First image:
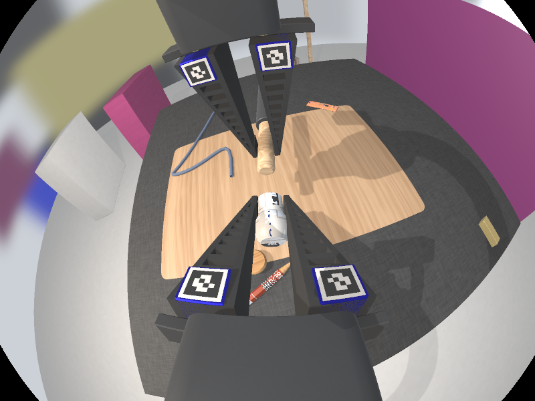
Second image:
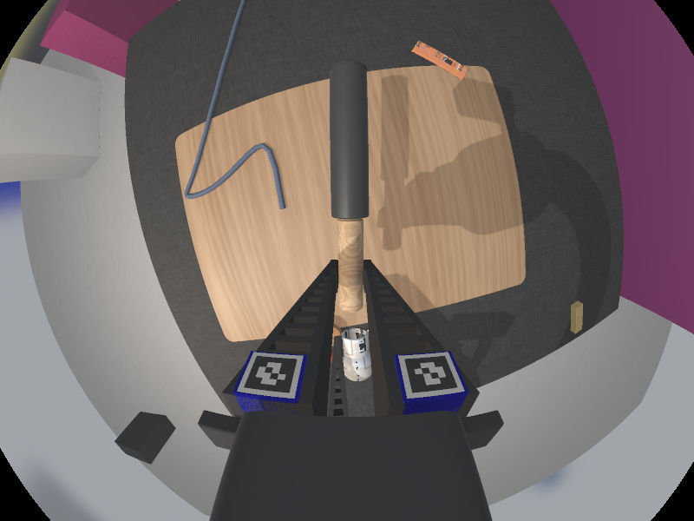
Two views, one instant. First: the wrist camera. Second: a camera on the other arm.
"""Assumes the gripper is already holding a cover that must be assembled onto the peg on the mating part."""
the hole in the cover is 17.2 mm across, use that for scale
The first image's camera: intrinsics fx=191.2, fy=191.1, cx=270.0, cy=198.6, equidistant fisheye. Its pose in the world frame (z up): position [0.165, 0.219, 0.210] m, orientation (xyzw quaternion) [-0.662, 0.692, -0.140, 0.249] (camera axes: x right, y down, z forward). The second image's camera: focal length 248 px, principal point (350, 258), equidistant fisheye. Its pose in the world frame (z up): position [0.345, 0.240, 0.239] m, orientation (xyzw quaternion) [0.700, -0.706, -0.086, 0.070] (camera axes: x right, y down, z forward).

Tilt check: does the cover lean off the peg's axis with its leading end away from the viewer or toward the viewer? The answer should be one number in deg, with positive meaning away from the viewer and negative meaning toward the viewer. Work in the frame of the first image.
7

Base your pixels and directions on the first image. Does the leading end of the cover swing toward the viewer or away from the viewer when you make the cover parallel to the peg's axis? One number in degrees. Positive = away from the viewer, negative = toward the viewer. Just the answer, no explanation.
-7

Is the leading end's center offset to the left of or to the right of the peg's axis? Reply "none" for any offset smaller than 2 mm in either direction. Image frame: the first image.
Right

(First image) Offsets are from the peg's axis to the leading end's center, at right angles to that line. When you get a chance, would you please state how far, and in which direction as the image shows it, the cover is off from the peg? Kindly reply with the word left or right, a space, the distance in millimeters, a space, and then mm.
right 3.2 mm

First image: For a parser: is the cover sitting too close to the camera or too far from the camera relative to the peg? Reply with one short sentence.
It is too far from the camera.

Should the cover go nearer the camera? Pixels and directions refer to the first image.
Yes

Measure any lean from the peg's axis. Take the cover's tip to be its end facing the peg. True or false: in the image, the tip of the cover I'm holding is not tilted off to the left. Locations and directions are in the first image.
False

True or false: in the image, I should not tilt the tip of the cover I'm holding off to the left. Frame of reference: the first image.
True

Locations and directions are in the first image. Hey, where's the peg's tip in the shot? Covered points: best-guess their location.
(266, 171)

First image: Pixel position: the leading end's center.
(269, 199)

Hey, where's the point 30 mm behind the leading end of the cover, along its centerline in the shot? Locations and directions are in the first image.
(272, 231)

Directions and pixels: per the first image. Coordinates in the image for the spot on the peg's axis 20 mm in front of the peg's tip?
(266, 191)

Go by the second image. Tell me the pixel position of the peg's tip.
(351, 308)

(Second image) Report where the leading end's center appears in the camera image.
(354, 333)

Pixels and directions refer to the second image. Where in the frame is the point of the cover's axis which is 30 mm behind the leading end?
(357, 365)

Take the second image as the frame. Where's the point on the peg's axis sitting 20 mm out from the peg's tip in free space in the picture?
(351, 332)

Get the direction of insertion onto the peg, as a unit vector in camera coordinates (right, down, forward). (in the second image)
[-0.01, -0.96, -0.29]

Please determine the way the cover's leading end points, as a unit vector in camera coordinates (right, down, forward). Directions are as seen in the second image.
[-0.09, -0.98, -0.18]

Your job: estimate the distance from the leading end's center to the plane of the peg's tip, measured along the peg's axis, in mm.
24.9 mm

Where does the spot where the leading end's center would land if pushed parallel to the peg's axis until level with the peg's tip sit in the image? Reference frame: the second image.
(354, 304)

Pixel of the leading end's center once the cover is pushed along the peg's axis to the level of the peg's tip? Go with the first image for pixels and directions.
(269, 175)
